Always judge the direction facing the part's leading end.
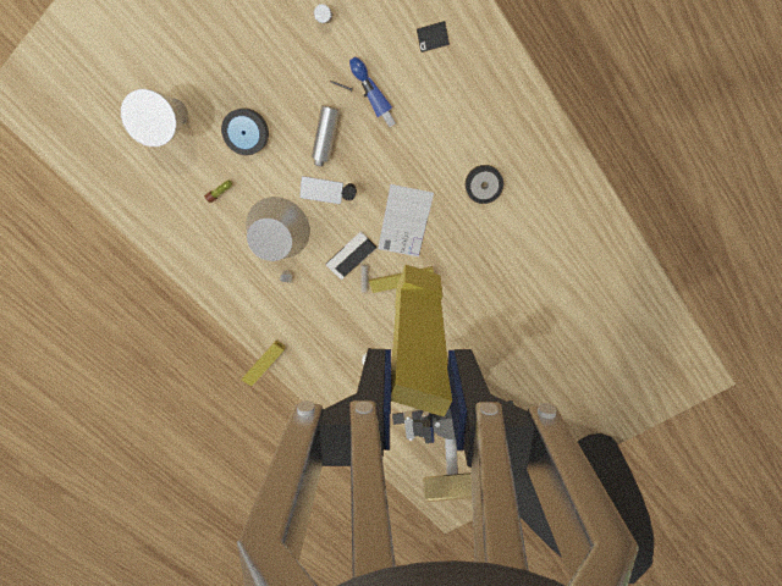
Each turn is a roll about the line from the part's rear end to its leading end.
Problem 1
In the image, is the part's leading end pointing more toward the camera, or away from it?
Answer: away

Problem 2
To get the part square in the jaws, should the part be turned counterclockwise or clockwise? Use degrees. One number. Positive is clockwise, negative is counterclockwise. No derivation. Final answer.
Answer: 18
